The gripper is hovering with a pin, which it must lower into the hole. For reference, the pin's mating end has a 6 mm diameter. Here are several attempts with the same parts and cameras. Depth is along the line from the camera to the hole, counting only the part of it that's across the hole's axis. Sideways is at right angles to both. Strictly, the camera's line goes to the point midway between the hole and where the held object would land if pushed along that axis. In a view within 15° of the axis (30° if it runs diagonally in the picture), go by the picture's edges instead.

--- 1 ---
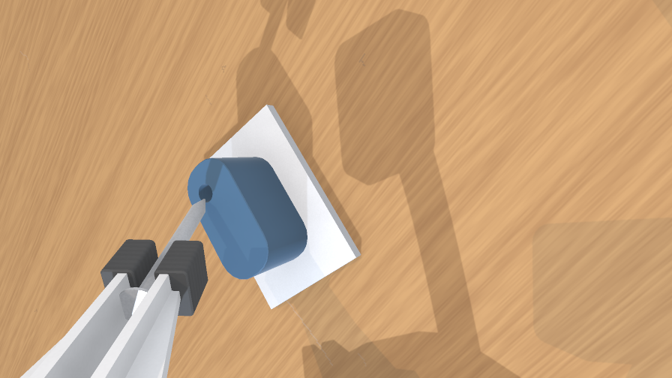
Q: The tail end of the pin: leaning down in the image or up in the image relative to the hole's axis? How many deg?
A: down, 25°

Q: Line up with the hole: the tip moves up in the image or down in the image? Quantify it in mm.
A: up, 2.7 mm

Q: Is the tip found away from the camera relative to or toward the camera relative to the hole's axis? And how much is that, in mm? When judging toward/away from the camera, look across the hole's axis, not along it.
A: away, 0.7 mm
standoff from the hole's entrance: 0.4 mm

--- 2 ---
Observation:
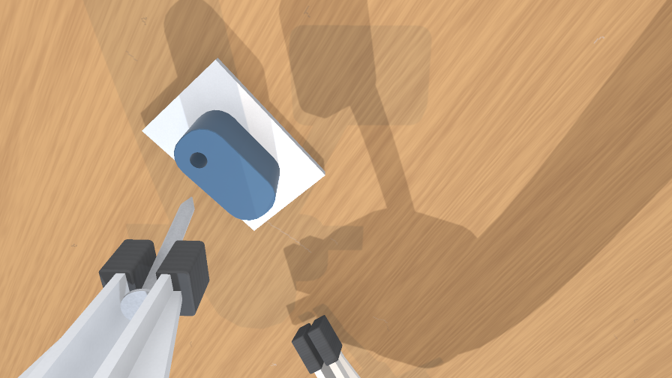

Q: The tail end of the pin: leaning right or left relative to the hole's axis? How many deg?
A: right, 3°

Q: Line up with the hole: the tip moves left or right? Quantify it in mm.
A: left, 5.9 mm

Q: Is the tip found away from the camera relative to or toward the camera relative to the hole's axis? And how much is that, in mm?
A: away, 5.3 mm
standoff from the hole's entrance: 23.5 mm

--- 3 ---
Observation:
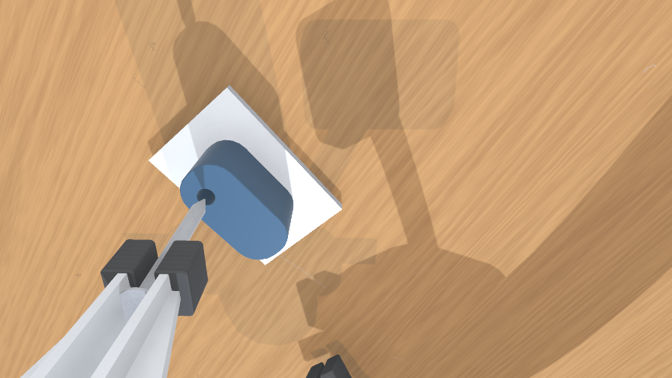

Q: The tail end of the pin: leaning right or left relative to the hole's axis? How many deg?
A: 0°

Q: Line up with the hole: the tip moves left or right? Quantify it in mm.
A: 0.0 mm

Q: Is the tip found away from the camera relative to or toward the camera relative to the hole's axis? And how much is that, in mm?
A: 0.0 mm
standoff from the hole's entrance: 2.5 mm

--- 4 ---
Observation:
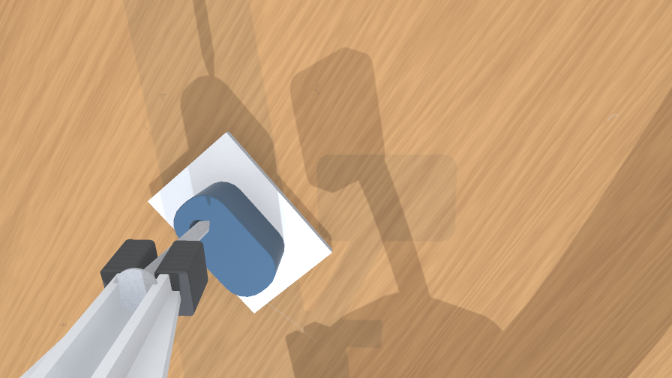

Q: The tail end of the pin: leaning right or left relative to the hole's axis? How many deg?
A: 0°

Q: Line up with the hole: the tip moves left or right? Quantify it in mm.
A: left, 6.6 mm

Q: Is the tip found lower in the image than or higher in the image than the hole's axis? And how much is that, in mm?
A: higher, 4.6 mm
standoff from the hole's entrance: 4.5 mm

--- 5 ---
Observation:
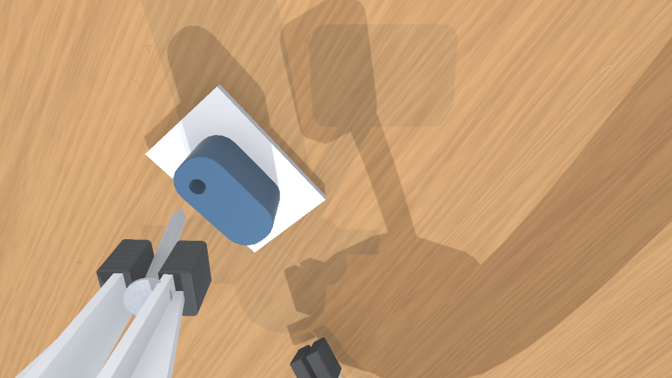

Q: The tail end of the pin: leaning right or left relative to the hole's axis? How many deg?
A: right, 5°

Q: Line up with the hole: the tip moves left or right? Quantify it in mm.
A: 0.0 mm

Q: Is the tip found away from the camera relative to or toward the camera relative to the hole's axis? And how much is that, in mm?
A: away, 1.6 mm
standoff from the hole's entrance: 20.4 mm

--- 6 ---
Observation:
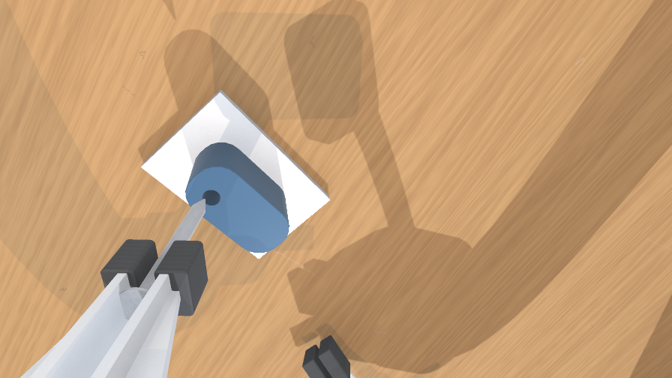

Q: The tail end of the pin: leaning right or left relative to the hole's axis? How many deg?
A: left, 10°

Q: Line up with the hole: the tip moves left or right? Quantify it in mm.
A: right, 2.8 mm

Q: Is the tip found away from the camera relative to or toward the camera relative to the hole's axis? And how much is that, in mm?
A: toward, 3.9 mm
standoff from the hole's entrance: 10.1 mm

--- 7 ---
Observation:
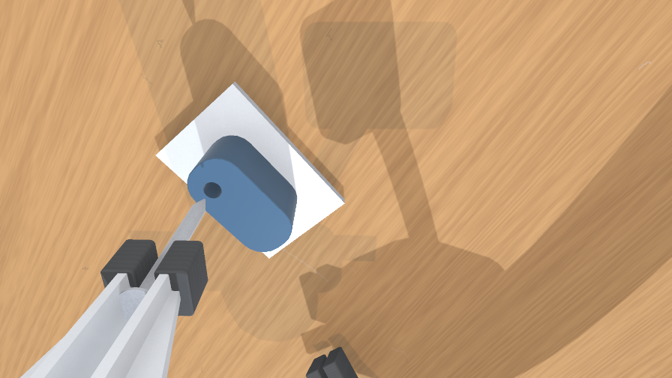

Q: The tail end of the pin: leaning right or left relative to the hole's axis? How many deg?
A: 0°

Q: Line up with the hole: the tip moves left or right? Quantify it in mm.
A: right, 0.9 mm

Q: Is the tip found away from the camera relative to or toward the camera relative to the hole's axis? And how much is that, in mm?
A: away, 1.2 mm
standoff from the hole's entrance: 8.1 mm

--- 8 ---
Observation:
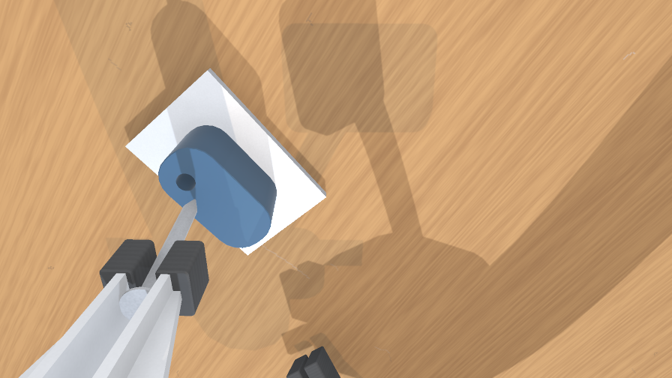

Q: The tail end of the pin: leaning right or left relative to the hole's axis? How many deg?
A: right, 2°

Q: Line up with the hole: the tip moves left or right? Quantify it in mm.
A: left, 7.0 mm

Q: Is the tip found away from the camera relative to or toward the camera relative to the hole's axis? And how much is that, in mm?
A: away, 5.4 mm
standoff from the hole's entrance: 0.2 mm
